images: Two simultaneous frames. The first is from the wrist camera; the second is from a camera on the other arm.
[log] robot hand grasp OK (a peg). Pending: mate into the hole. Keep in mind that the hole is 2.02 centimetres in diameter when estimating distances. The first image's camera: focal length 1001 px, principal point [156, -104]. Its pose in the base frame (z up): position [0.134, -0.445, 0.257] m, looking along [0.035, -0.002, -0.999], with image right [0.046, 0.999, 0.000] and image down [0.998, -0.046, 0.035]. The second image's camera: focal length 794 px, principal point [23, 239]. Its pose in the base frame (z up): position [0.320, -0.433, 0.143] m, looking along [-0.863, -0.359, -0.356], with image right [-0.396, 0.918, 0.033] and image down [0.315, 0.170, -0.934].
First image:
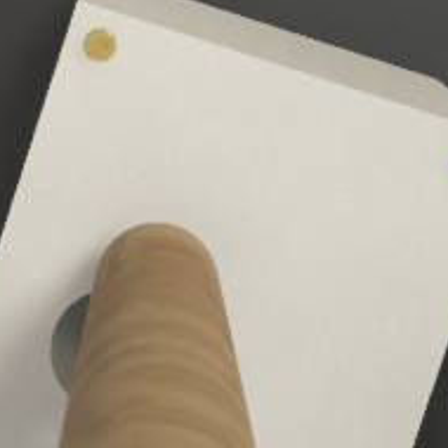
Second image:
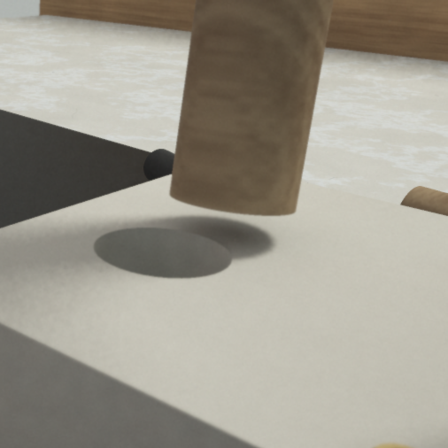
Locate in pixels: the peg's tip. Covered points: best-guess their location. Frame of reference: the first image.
[156, 286]
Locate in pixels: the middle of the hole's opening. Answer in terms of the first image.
[113, 351]
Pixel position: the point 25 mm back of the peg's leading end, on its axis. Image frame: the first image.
[156, 343]
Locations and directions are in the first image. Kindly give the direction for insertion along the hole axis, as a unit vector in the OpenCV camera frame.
[0.00, -0.03, 1.00]
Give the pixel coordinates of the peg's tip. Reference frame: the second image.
[231, 201]
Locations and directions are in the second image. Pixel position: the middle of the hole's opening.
[161, 251]
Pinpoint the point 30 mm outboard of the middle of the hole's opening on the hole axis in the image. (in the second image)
[183, 43]
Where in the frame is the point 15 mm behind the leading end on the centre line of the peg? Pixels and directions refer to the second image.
[246, 104]
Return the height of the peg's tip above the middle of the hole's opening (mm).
5.3
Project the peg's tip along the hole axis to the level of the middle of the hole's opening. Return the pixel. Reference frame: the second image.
[227, 233]
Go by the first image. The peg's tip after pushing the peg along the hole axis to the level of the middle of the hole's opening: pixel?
[156, 272]
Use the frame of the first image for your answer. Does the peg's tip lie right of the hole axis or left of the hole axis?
right
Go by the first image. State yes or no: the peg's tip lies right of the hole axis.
yes
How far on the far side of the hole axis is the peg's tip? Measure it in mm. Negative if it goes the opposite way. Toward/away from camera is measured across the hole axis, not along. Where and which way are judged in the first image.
-13.0
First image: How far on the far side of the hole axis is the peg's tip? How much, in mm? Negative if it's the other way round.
-13.0
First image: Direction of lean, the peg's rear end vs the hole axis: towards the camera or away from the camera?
towards
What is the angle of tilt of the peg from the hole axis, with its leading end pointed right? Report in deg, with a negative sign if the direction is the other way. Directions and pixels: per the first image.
0
